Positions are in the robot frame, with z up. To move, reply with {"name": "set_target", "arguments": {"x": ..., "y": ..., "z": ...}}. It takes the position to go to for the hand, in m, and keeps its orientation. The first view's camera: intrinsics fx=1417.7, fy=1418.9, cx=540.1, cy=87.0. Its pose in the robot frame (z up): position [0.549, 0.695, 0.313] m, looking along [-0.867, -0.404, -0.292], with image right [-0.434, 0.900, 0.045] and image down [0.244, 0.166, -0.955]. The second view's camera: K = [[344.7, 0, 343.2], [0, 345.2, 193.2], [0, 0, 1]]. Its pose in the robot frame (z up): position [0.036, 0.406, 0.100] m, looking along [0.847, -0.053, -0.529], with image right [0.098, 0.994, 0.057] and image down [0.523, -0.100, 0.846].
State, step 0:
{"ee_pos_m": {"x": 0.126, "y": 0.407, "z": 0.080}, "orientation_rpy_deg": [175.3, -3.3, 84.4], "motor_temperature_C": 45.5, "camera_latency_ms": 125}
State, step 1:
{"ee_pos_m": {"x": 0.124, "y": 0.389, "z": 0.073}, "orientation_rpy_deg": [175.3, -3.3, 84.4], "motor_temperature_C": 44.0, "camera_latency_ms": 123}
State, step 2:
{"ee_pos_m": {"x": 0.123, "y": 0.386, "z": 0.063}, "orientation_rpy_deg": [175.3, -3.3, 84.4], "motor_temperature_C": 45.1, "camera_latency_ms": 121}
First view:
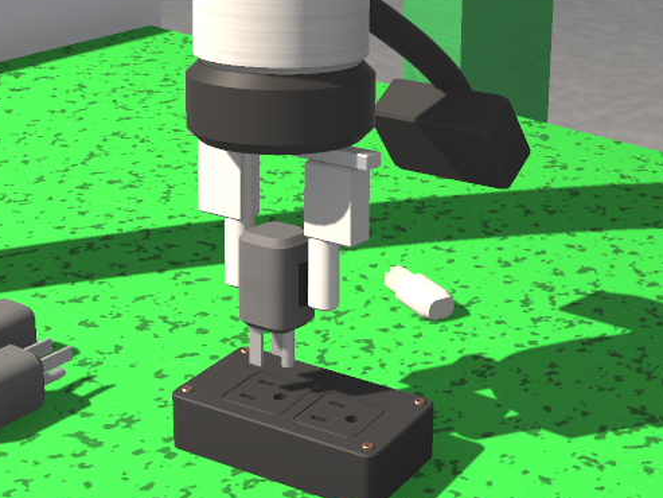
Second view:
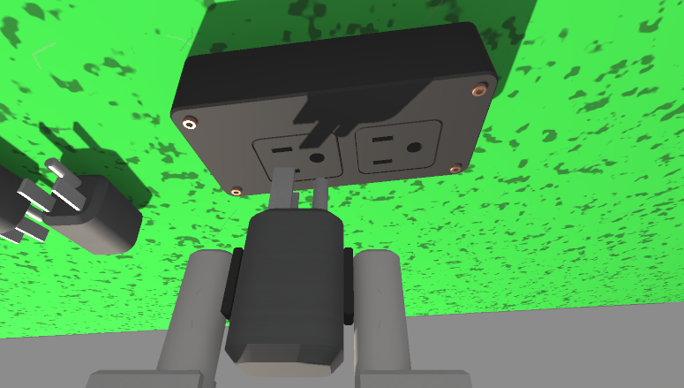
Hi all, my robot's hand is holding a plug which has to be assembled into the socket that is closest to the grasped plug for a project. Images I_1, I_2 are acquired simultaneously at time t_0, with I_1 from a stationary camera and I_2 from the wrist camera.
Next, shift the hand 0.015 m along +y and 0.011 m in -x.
{"name": "set_target", "arguments": {"x": 0.112, "y": 0.401, "z": 0.063}}

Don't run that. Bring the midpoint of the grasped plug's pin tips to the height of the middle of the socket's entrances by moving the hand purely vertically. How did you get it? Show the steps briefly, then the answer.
Now at {"x": 0.123, "y": 0.386, "z": 0.063}
Move by {"x": 0.000, "y": 0.000, "z": -0.012}
x: 0.123 + 0.000 = 0.123
y: 0.386 + 0.000 = 0.386
z: 0.063 - 0.012 = 0.051
Final answer: {"name": "set_target", "arguments": {"x": 0.123, "y": 0.386, "z": 0.051}}
